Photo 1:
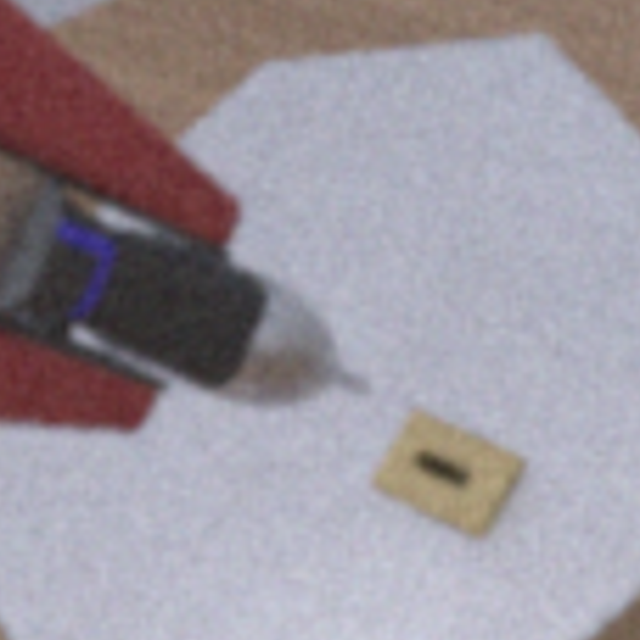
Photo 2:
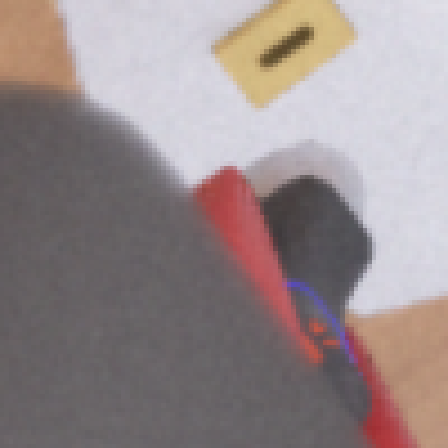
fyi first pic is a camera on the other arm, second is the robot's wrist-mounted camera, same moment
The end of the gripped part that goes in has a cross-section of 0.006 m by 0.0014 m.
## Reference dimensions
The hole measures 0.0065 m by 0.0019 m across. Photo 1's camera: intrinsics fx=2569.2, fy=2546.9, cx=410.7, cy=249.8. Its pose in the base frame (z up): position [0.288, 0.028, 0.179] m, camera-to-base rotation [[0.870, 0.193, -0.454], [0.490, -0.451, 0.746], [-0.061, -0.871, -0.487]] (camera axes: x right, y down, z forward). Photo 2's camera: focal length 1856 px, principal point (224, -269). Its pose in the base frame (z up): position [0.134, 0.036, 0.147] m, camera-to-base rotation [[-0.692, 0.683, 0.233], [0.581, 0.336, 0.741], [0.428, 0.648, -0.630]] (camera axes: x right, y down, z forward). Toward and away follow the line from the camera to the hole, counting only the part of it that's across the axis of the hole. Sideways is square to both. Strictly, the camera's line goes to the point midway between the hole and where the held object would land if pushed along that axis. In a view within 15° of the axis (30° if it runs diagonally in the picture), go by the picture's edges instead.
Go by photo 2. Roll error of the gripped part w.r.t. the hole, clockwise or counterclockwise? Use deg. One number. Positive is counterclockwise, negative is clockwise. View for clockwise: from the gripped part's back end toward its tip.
2
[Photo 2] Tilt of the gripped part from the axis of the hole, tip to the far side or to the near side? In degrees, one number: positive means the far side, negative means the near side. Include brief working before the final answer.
Tip at (289, 155)
20 mm back along its center line: (276, 243)
If it were straight, that would be at (323, 269)
The difference has a component of 36.0 px to the near side
At about 11.73 px/mm, that's 36.0 / 11.73 = 3.1 mm
Its back end leans asin(3.1 / 20) = 9° that way, so its tip points to the far side
So: 9
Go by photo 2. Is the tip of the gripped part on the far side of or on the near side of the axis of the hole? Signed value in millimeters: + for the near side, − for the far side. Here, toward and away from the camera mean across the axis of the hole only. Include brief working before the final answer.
Photo 2: tip at (289, 155), hole at (286, 47)
Photo 1: tip at (349, 381), hole at (442, 468)
Let g be the gap along the axis, d the offset away from photo 2's camera, and s the offset to the right in photo 2
s ≈ -2.6 mm
In photo 2 it looks 8.9 mm out along the axis: 0.4 g + 0.92 d + 0.02 s = 8.9
In photo 1 it looks 10.1 mm out along the axis: 0.59 g - 0.09 d + 0.8 s = 10.1
Solving: g = 20.8 mm, d = 0.7 mm
So: -0.7
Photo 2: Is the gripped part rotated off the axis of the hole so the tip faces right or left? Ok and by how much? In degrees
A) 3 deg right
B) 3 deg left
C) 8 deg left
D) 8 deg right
D
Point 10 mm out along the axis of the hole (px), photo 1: (387, 422)
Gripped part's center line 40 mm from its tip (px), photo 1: (41, 252)
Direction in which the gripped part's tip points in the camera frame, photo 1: [0.49, 0.26, 0.83]
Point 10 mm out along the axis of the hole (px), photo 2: (299, 88)
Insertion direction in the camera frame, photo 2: [-0.09, -0.22, 0.97]
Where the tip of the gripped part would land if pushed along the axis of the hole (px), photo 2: (263, 62)
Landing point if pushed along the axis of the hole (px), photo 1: (465, 480)
